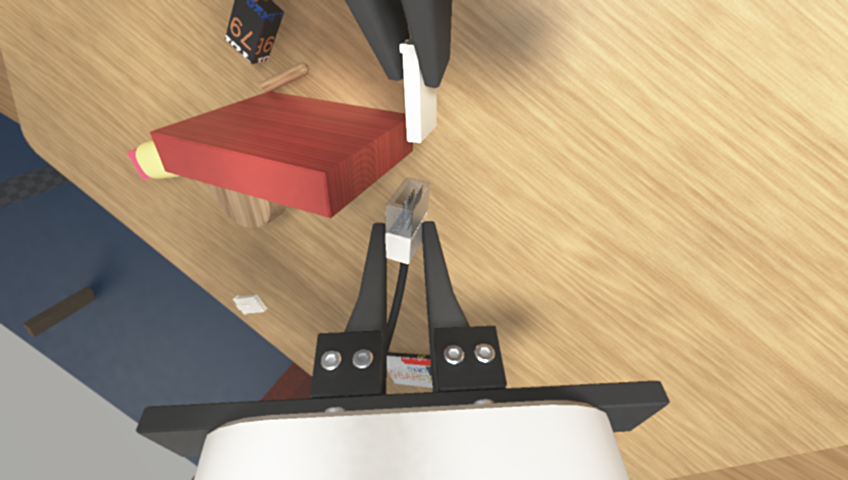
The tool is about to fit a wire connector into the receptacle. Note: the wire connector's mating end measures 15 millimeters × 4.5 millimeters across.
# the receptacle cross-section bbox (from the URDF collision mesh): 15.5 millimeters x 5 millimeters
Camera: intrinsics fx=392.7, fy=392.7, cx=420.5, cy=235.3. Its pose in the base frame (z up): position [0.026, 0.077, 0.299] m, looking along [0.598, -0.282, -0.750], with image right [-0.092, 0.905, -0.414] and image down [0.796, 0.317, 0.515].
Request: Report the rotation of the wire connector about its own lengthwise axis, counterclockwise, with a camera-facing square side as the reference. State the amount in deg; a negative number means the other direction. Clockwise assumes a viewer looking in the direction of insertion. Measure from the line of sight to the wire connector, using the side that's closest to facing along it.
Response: -21
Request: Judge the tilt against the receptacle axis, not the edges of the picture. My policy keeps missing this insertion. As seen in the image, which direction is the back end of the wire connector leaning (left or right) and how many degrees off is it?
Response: Left, 5 degrees
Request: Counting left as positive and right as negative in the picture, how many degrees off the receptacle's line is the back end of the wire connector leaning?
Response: 5°
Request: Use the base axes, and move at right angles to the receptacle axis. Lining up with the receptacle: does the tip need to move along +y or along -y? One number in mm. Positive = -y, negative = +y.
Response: 2
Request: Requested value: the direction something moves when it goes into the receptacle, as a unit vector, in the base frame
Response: [1.00, 0.01, -0.05]
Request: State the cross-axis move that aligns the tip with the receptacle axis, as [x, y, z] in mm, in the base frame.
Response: [0.2, -1.6, 4.1]
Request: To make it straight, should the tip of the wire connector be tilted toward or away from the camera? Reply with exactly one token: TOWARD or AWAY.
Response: AWAY
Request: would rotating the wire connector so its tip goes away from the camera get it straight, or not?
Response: yes
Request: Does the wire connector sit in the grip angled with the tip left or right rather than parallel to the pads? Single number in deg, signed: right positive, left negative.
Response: 6
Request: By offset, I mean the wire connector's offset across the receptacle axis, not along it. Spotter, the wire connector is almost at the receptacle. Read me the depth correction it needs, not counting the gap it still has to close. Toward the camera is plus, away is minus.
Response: +3 mm
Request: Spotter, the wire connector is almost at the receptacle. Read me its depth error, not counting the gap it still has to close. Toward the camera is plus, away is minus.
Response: -3 mm
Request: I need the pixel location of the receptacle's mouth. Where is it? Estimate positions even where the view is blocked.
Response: (409, 192)
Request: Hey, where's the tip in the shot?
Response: (422, 133)
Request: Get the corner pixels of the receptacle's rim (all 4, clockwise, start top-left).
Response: (410, 180), (423, 183), (408, 206), (393, 202)
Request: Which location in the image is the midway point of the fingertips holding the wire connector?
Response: (419, 69)
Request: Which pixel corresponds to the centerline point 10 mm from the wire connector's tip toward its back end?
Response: (421, 102)
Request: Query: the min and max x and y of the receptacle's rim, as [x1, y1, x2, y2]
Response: [393, 180, 423, 206]
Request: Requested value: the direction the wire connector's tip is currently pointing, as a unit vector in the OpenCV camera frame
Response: [0.03, 0.81, 0.59]
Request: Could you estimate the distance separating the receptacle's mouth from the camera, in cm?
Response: 13.6 cm
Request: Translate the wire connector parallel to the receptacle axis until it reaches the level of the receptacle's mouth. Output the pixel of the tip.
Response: (418, 188)
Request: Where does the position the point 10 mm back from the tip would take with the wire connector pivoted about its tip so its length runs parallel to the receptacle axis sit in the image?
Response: (424, 102)
